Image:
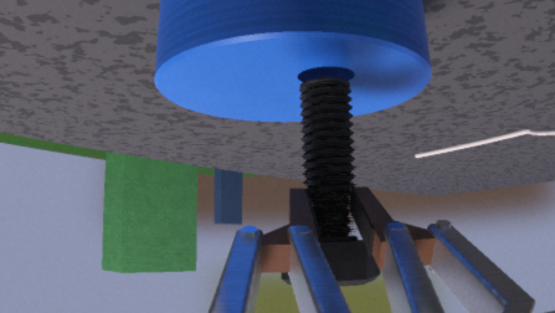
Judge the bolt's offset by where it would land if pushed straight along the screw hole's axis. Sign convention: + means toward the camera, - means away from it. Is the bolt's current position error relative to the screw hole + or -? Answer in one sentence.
The error is -.
